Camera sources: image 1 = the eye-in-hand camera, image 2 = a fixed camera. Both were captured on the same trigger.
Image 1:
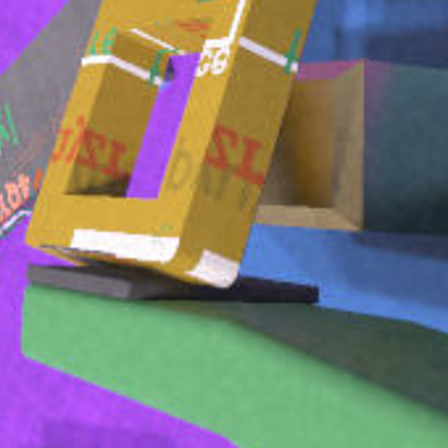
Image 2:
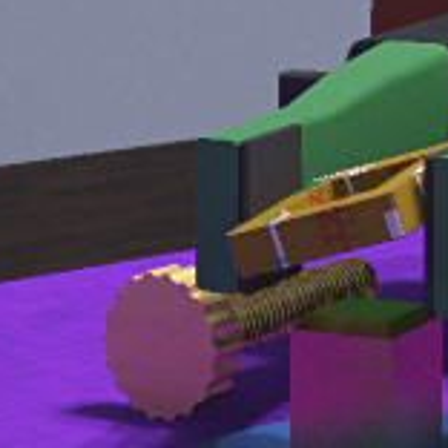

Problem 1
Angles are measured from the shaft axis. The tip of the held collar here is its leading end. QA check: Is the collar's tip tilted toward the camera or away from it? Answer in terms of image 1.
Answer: The tip is tilted 9° toward the camera.
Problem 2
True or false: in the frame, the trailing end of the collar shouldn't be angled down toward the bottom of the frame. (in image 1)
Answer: False
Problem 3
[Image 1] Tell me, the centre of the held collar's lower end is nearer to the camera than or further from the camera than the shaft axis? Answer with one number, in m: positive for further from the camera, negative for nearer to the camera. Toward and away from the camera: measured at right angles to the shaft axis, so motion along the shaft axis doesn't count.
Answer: +0.0005
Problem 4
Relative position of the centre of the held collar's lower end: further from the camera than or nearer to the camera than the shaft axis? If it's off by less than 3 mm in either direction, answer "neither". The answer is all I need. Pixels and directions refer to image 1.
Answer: neither
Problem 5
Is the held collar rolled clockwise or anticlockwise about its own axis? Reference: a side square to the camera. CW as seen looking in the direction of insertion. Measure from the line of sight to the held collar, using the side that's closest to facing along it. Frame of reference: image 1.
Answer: anticlockwise
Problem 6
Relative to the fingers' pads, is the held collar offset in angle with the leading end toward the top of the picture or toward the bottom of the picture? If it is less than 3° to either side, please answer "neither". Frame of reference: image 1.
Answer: down
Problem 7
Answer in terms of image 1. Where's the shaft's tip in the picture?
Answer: [286, 143]
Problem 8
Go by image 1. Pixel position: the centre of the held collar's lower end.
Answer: [191, 134]
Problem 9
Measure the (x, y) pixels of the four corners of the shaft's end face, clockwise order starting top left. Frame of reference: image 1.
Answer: [245, 83], [334, 78], [331, 208], [242, 204]
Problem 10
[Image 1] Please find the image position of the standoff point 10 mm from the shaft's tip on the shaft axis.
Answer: [210, 136]
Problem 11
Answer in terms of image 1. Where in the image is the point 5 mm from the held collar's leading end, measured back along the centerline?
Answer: [150, 115]
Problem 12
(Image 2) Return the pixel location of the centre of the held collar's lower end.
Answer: [366, 228]
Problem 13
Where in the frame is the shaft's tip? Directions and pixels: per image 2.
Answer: [367, 308]
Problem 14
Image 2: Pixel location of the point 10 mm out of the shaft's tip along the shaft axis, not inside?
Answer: [367, 241]
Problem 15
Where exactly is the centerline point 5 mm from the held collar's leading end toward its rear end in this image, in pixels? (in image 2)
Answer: [355, 196]
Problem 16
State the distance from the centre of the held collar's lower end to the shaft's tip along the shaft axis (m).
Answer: 0.0120
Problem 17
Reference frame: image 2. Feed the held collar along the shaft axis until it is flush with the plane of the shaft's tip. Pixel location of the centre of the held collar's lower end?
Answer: [366, 309]
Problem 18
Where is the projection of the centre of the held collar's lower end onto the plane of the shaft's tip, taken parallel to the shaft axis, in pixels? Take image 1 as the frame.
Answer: [283, 143]
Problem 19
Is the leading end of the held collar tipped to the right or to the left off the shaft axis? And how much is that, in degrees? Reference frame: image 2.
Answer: 19° right
